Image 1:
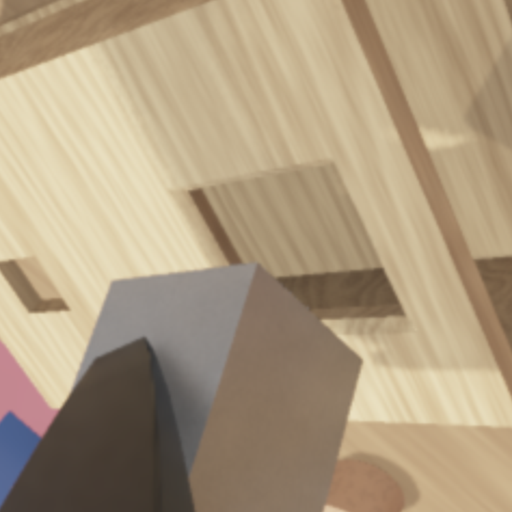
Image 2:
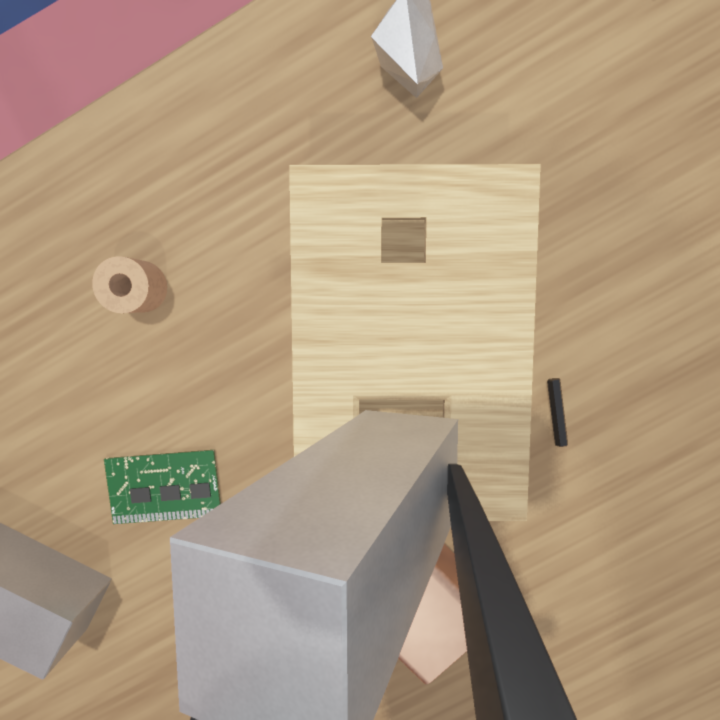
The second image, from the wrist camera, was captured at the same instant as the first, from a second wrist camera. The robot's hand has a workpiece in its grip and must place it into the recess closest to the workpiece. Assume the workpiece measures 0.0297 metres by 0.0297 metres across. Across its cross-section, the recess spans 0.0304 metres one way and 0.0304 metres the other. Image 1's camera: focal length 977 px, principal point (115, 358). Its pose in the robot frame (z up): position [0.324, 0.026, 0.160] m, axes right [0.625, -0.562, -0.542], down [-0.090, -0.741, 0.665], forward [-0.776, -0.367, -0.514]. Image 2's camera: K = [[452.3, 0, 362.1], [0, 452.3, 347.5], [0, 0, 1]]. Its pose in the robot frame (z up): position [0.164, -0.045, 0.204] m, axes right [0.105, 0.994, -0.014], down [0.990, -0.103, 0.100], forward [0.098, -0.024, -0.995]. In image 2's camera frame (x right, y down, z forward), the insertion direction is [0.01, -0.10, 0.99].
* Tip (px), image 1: (236, 317)
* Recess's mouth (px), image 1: (288, 258)
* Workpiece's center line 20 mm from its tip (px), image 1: (200, 431)
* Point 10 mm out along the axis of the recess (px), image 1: (261, 296)
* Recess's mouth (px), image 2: (401, 443)
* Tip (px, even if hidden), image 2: (410, 459)
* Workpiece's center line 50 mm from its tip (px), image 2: (346, 538)
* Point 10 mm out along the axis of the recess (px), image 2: (404, 452)
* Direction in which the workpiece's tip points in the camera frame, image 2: [0.37, -0.11, 0.92]
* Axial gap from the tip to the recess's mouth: 17.1 mm
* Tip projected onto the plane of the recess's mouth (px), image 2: (405, 443)
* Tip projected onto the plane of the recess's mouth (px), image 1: (285, 252)

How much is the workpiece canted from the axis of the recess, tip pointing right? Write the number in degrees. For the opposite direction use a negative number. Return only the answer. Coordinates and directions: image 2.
+20.5

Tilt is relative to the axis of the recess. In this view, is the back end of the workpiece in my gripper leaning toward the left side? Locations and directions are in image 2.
Yes

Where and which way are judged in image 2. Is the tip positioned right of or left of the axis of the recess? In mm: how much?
Right, 1.4 mm

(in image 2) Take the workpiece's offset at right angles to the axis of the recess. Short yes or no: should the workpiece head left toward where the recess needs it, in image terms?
Yes

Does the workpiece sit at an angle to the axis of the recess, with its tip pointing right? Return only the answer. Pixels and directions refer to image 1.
No

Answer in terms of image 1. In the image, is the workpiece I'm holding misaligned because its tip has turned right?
No
